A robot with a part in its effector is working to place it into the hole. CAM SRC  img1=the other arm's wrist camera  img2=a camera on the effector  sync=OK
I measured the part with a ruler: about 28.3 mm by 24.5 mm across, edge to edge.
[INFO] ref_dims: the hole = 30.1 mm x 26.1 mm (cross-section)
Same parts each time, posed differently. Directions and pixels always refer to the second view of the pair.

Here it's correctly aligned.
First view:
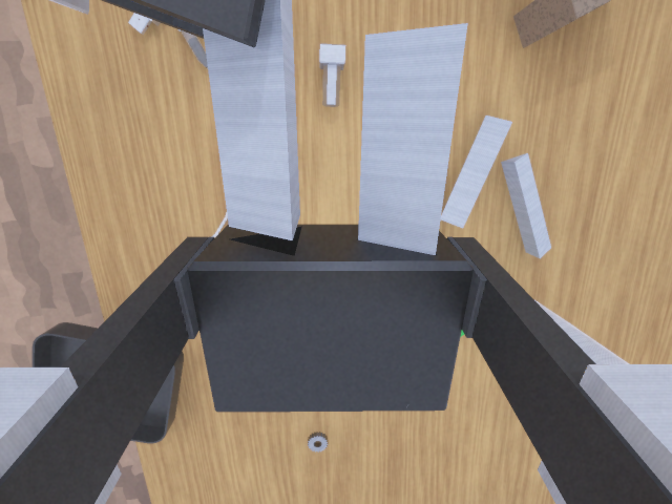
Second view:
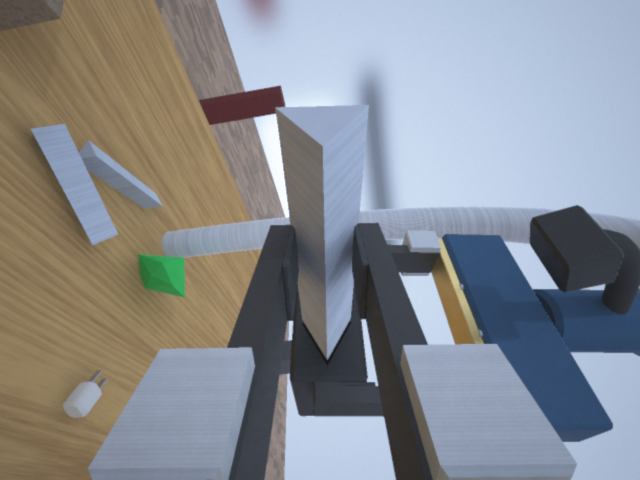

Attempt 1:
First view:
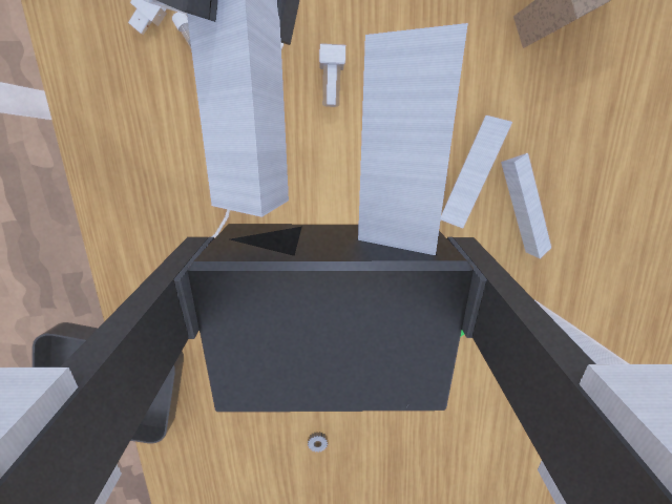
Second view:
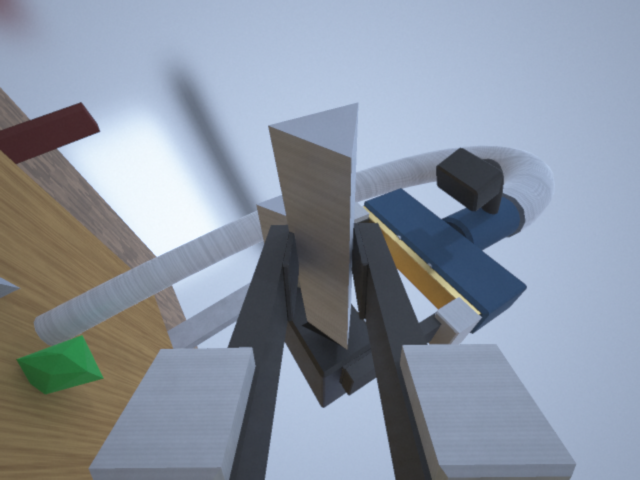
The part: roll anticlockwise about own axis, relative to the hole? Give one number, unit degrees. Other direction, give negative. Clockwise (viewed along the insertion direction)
-10
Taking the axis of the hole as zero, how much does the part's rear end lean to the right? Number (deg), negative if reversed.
-3
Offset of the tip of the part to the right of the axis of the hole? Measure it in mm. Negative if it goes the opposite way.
+3
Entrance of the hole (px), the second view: [329, 324]
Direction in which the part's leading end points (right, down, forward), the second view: [0.06, 0.65, 0.76]
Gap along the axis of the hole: 12 mm

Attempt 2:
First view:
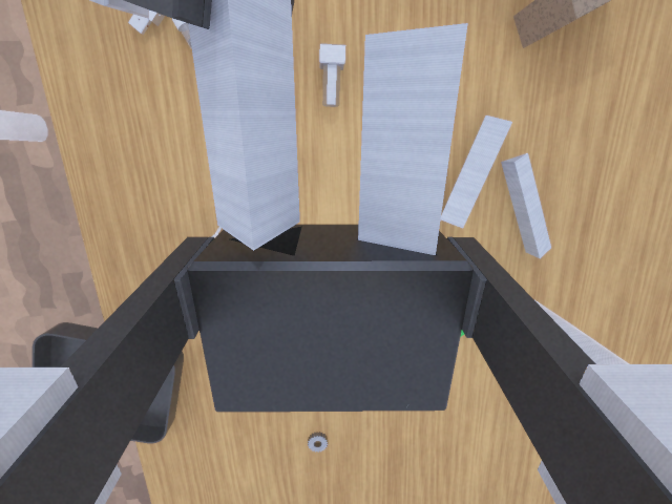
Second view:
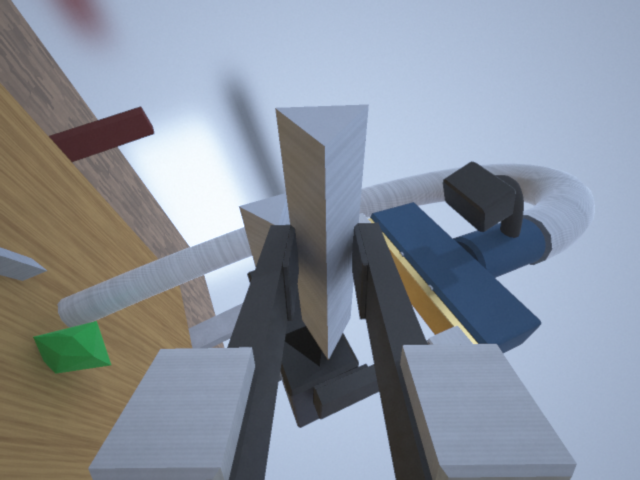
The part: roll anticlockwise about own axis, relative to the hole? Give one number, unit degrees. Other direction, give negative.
-22
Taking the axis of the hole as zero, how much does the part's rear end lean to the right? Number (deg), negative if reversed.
0
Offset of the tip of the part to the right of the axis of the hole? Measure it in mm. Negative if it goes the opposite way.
+11
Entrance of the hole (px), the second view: [307, 339]
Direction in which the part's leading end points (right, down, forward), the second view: [0.03, 0.70, 0.71]
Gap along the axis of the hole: 7 mm

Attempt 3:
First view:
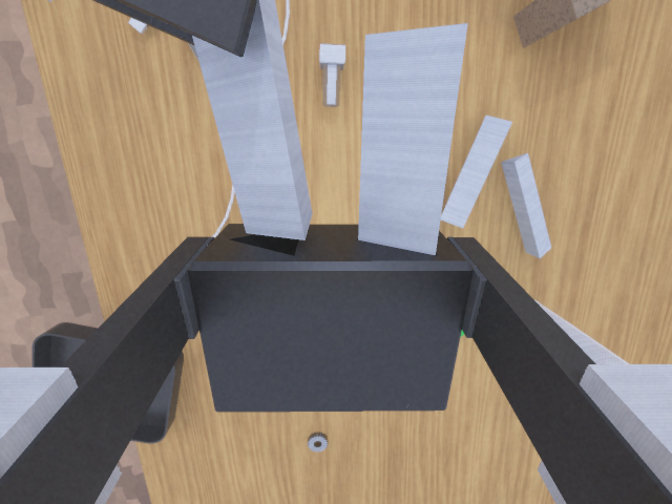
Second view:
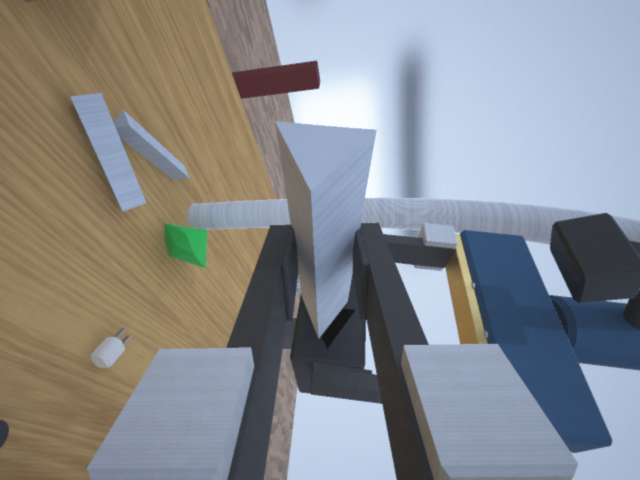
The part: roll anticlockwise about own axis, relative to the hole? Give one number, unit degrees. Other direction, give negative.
-2
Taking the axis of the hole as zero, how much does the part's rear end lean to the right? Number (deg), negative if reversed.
+1
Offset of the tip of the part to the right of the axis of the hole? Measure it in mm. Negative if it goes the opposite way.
-4
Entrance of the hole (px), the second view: [329, 320]
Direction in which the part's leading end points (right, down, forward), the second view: [0.01, 0.55, 0.84]
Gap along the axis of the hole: 3 mm

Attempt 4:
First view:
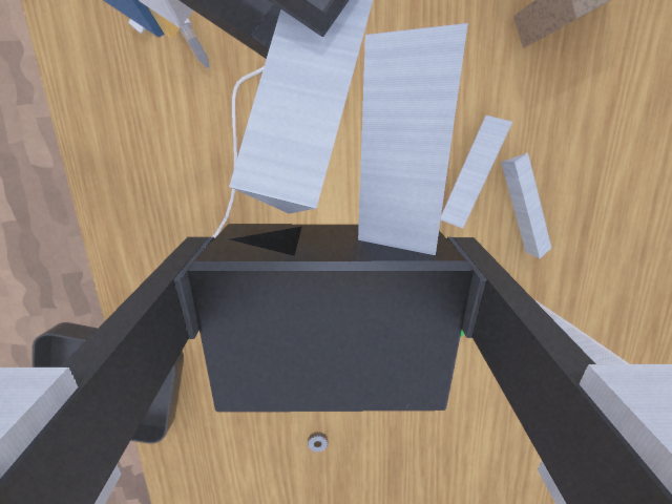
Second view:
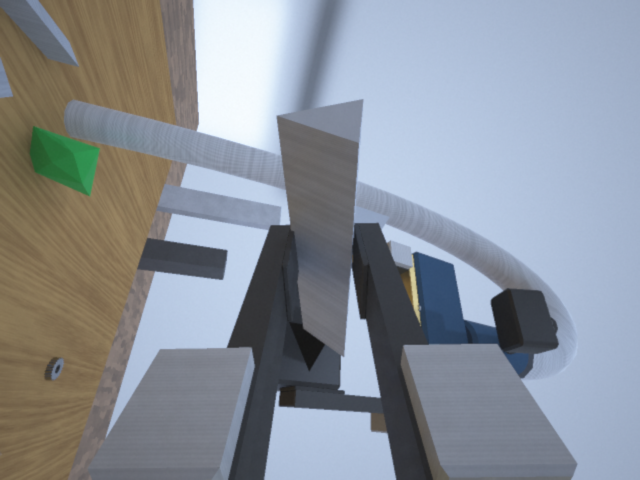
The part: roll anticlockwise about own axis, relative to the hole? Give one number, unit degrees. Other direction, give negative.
+22
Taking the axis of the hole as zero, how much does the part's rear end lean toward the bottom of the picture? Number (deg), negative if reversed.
-26
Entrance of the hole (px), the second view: [311, 340]
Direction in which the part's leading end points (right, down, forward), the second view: [0.03, 0.70, 0.71]
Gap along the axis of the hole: 15 mm

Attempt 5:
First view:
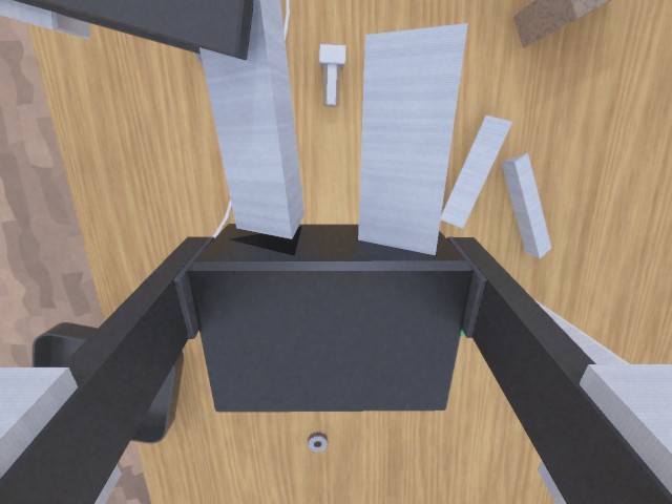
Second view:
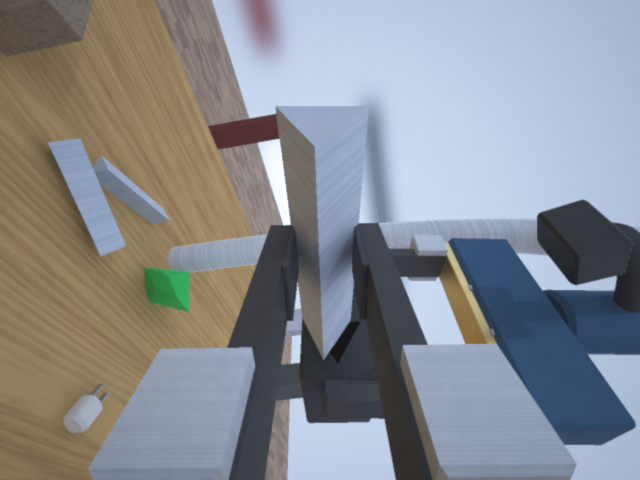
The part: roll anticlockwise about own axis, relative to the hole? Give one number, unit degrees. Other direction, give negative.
-4
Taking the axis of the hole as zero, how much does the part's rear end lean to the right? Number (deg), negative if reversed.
+1
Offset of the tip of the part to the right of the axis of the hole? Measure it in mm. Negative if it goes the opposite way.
-6
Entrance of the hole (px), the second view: [336, 334]
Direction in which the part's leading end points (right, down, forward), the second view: [0.03, 0.70, 0.71]
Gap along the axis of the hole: 3 mm
